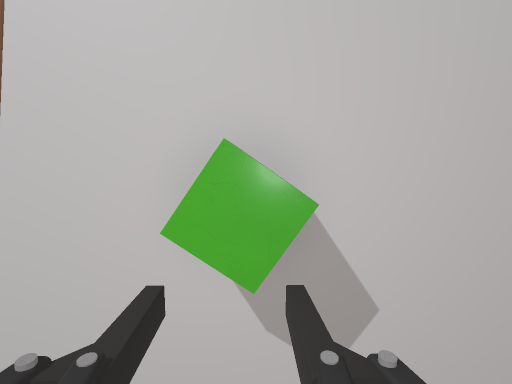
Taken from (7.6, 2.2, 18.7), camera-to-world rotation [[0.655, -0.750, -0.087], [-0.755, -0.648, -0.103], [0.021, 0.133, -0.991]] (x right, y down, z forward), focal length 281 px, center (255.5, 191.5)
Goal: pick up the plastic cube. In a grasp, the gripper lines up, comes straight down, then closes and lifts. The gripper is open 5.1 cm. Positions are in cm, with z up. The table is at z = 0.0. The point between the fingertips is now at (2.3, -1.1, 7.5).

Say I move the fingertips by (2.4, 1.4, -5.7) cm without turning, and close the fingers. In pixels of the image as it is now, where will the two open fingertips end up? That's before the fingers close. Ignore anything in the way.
(200, 210) and (283, 210)

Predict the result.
A finger hits the plastic cube on the way in.

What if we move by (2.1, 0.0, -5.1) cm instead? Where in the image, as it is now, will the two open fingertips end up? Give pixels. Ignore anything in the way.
(212, 230) and (298, 230)

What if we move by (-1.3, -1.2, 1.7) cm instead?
(155, 368) and (293, 367)

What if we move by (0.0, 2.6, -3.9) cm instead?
(148, 235) and (242, 236)

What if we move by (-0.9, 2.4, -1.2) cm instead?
(118, 268) and (230, 268)

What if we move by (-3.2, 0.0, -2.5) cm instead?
(140, 320) and (239, 320)

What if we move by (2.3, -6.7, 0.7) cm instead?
(322, 369) and (444, 368)

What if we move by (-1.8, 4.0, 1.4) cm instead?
(33, 289) and (175, 289)
